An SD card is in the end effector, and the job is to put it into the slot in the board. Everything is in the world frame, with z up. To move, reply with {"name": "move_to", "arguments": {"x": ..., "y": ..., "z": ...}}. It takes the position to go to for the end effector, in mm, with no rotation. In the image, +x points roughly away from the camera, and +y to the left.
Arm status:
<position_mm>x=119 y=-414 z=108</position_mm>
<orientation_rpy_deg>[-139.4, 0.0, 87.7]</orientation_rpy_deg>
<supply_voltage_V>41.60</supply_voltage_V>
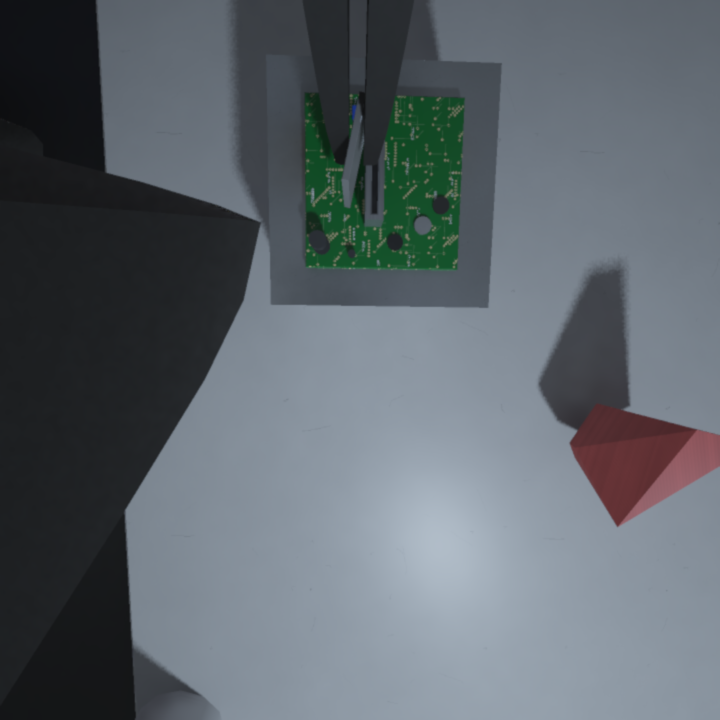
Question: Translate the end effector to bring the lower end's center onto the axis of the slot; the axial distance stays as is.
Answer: {"name": "move_to", "arguments": {"x": 119, "y": -422, "z": 108}}

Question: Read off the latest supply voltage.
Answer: 41.60 V

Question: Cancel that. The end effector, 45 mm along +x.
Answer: {"name": "move_to", "arguments": {"x": 164, "y": -414, "z": 108}}
